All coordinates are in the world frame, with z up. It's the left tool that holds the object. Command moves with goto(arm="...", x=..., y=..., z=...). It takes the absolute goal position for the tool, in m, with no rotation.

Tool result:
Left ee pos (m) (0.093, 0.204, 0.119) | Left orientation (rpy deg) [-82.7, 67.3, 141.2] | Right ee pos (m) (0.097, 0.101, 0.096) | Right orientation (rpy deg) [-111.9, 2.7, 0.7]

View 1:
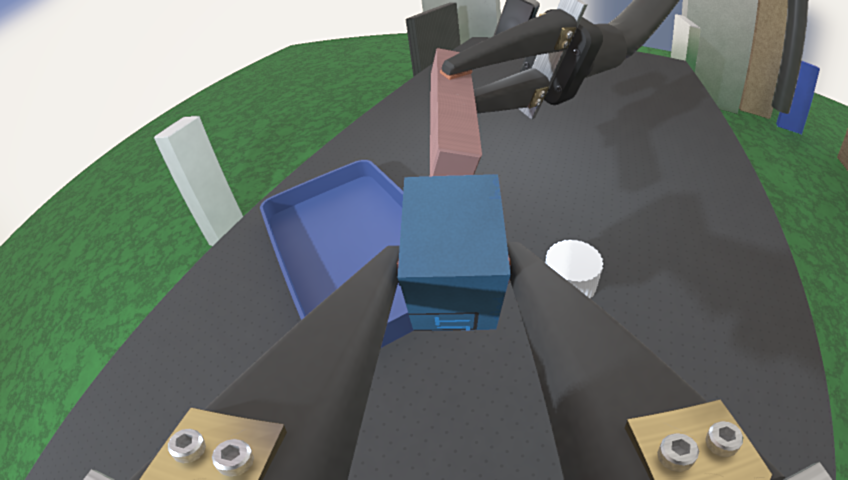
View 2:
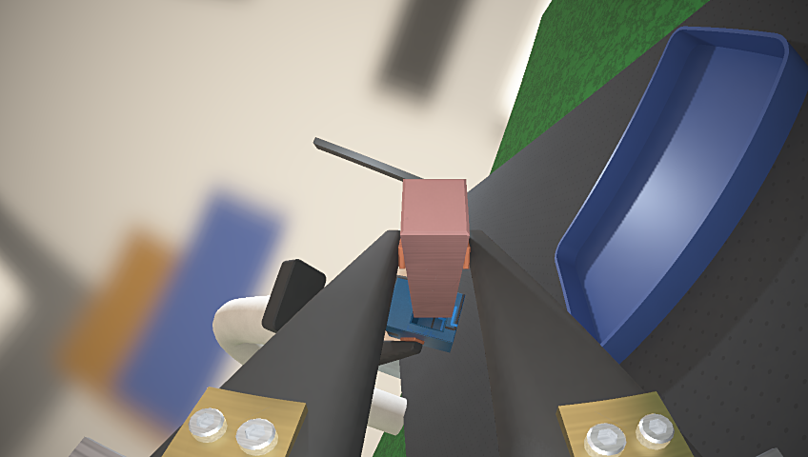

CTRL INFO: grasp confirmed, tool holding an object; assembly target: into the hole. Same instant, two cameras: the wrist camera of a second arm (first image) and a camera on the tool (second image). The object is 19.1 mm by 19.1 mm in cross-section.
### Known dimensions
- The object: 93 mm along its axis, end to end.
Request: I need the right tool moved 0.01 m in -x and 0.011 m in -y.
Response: goto(arm="right", x=0.087, y=0.090, z=0.096)
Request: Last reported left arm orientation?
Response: [-82.7, 67.3, 141.2]
